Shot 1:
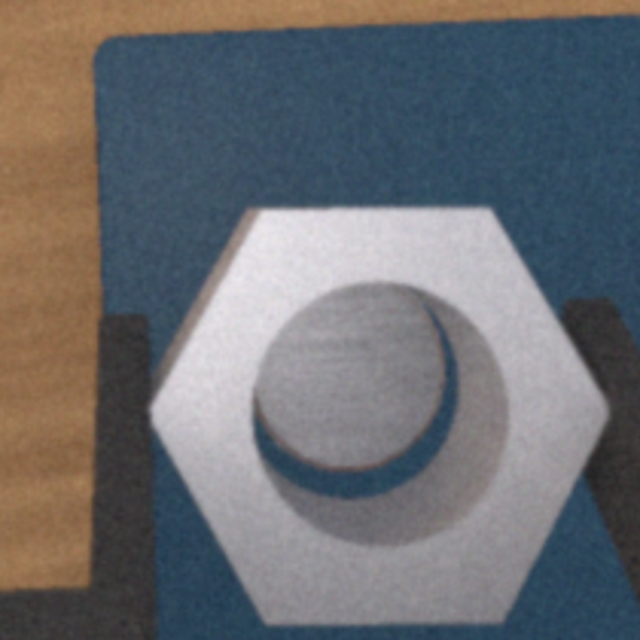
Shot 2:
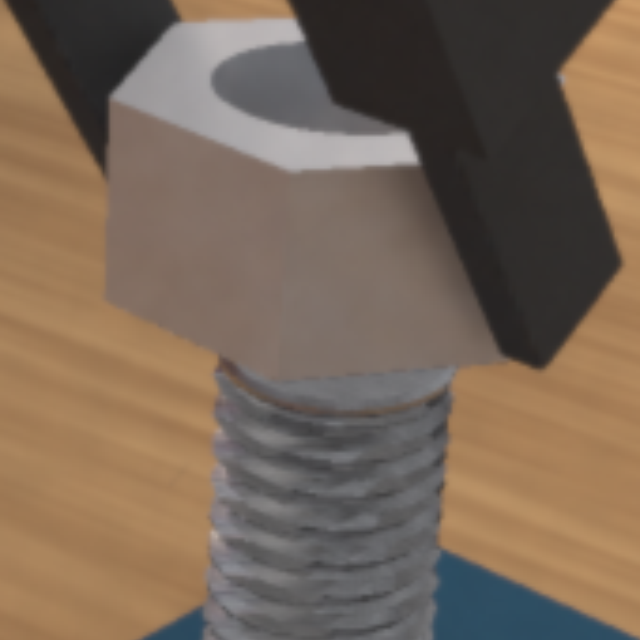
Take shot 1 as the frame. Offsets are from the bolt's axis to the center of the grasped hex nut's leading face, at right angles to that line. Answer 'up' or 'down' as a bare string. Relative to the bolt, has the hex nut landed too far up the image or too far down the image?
down

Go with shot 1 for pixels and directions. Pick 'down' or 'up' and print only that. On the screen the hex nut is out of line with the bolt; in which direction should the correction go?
up

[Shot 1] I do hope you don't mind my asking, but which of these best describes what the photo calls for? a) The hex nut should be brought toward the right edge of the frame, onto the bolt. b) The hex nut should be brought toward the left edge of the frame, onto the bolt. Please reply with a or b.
a

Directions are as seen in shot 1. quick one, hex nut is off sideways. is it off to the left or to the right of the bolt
to the left

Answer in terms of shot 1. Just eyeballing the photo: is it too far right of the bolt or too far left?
It's too far left.
